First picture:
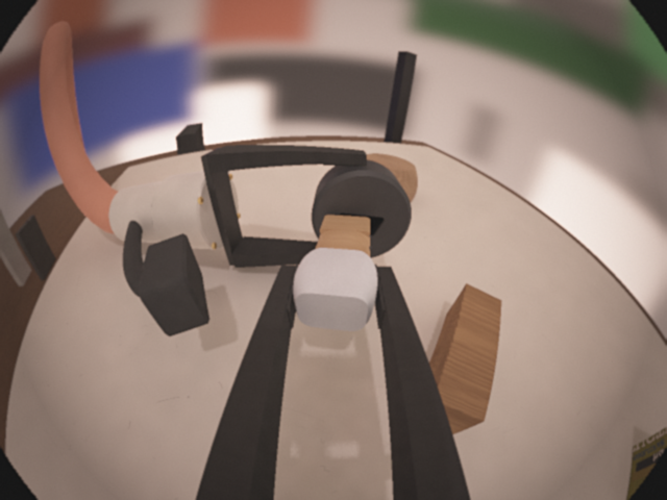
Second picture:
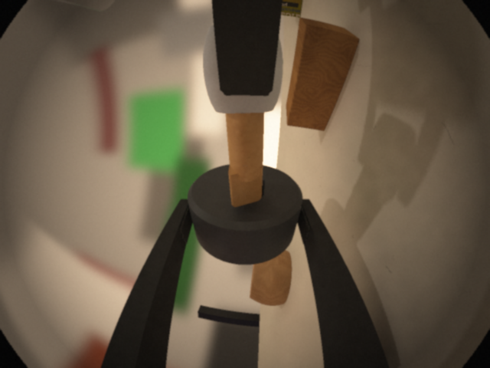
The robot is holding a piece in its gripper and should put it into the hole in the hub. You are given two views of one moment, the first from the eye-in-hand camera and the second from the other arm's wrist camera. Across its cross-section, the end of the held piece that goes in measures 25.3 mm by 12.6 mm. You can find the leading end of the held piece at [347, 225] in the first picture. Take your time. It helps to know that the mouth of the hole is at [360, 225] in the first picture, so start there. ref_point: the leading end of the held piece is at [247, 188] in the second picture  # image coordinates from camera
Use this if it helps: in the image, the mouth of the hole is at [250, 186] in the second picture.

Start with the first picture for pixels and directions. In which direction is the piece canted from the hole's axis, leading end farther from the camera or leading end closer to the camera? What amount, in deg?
farther, 3°

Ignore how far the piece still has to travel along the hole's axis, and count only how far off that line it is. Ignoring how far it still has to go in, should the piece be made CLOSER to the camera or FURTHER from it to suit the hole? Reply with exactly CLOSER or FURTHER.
FURTHER

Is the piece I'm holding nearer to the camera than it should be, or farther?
It's nearer than it should be.

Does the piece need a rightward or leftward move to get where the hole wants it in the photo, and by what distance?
Rightward, 7.7 mm

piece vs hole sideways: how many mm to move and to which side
7.7 mm, right

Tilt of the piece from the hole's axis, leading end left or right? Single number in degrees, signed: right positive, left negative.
6

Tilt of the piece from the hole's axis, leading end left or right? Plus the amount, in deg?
right, 6°

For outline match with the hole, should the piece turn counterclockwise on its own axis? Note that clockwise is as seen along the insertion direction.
no

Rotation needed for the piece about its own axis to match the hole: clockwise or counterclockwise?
clockwise
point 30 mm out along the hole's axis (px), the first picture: [365, 256]
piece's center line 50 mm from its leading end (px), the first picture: [336, 285]
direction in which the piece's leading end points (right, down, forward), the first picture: [0.13, -0.56, 0.82]
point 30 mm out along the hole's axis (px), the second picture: [252, 127]
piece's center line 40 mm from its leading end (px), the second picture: [244, 99]
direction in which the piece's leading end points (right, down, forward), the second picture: [0.03, 0.79, 0.61]
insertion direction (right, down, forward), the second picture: [-0.01, 0.86, 0.51]
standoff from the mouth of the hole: 3.6 mm
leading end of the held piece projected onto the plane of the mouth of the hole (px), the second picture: [246, 194]
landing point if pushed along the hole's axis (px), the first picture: [346, 222]

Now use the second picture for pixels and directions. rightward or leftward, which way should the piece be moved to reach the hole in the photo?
rightward

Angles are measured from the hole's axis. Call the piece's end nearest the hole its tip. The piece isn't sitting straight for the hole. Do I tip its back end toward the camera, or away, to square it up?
Away

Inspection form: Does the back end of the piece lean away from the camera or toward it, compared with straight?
The back end leans 7° toward the camera.
